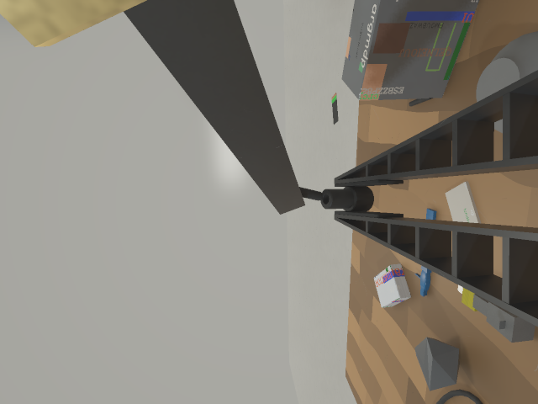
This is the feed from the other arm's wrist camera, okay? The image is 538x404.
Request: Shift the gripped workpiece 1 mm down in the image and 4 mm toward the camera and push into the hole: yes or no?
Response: No. Tilt the gripped workpiece's tail end 10.3° down in the image and 2.7° away from the camera, pivoting on its leading end. Then make that move, and guide it straight in.
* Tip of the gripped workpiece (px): (320, 196)
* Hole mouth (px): (325, 198)
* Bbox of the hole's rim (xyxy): [322, 193, 328, 204]
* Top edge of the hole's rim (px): (325, 193)
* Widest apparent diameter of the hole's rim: 10 px
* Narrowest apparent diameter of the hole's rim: 6 px
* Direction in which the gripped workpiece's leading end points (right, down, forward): [0.87, 0.17, 0.46]
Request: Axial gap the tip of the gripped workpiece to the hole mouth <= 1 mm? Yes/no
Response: Yes
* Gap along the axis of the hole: 1 mm
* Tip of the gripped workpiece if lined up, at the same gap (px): (324, 198)
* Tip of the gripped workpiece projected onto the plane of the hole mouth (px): (321, 196)
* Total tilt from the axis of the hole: 10.7°
